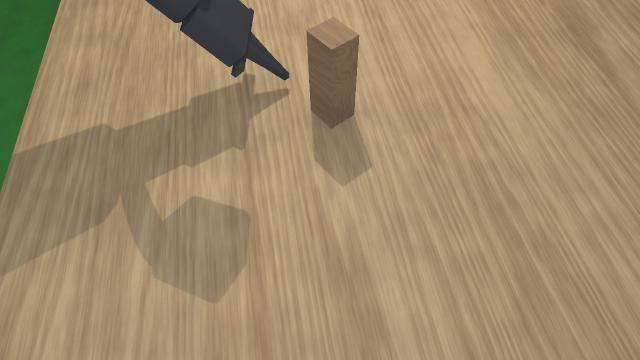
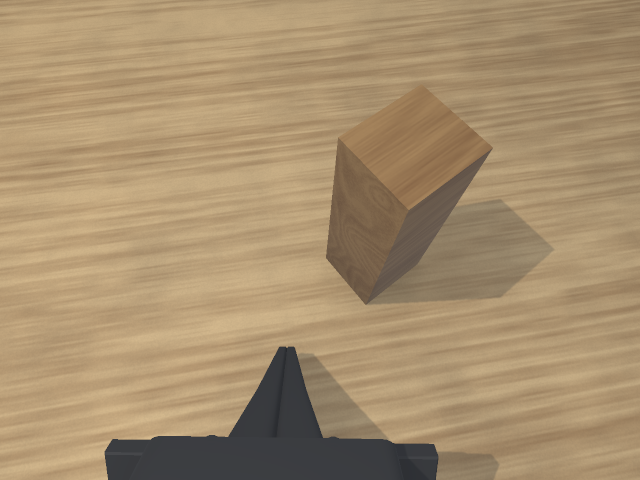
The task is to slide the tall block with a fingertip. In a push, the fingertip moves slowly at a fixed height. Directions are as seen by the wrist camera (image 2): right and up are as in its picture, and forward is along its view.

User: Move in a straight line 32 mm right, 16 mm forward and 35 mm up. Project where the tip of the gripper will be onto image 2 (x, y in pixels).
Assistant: (358, 270)

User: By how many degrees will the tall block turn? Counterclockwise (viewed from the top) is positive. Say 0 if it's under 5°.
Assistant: 0
